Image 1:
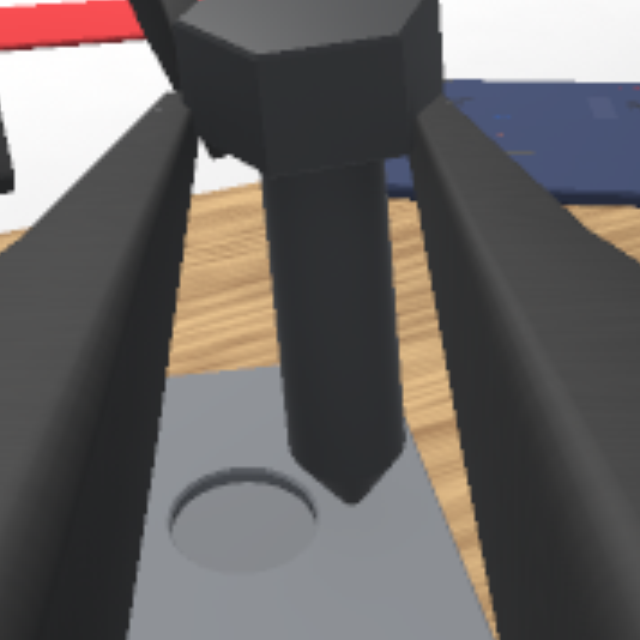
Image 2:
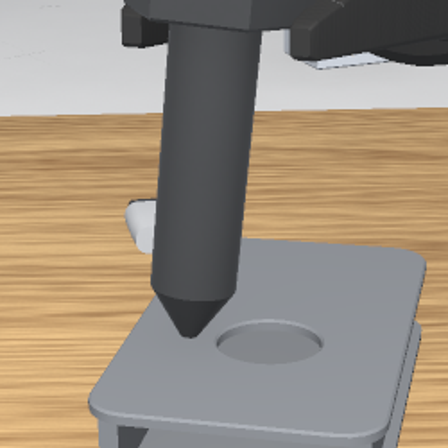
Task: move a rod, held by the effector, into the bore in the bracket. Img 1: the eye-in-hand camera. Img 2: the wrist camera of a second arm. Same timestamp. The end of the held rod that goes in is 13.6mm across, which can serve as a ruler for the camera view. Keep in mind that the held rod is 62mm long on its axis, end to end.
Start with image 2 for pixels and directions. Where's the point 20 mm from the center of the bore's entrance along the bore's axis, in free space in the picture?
(271, 220)

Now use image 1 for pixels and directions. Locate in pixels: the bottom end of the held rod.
(352, 495)

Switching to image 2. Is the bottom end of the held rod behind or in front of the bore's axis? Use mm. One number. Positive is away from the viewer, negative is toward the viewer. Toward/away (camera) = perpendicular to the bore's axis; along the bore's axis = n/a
2

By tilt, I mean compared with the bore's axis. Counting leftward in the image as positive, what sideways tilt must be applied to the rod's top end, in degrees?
5.4°

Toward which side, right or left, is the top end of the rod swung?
right

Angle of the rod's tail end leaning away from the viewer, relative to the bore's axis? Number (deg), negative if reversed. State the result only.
3.4

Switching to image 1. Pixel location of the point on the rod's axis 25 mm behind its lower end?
(335, 310)

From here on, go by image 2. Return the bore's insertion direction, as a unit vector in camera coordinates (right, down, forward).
[0.02, 0.87, 0.49]

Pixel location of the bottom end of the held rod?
(188, 335)

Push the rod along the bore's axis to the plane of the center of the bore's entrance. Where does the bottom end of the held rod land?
(188, 336)

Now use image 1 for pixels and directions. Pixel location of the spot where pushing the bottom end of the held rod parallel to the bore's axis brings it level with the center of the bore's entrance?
(352, 498)

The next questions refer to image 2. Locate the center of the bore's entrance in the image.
(269, 341)

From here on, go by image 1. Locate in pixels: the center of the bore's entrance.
(243, 517)

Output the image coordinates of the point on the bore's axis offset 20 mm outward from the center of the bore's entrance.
(238, 357)

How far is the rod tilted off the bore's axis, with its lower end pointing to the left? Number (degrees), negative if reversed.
-3.9

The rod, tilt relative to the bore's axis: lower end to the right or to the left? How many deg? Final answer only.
3.9° right

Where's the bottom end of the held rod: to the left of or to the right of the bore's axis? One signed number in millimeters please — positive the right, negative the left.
13

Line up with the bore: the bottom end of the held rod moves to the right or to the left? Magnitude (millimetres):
13 mm left
